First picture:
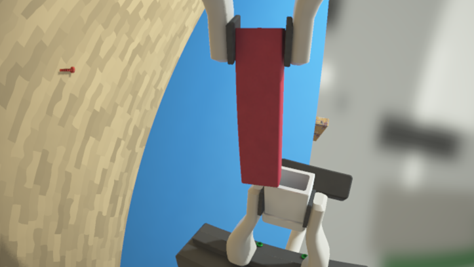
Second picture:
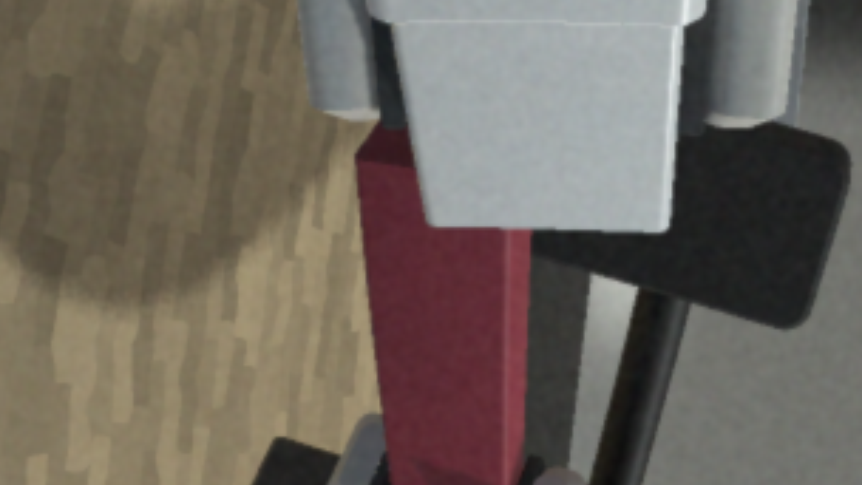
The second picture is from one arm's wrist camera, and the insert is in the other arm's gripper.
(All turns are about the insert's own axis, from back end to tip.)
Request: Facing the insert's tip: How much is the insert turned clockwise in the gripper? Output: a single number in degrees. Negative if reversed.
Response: -7

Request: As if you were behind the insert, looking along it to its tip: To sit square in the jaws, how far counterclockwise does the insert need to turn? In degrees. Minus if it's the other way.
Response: 7

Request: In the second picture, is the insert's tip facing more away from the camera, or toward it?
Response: Toward

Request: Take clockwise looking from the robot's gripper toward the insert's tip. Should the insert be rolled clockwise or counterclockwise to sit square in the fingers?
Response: Counterclockwise
